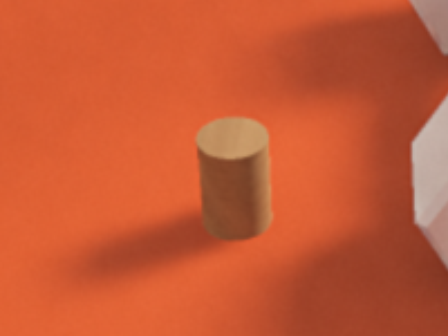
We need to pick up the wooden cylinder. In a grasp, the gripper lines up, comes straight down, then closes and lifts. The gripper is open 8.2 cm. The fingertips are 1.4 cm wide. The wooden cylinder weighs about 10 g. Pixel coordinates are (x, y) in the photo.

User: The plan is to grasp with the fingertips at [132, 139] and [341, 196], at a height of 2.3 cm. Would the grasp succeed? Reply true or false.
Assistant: true
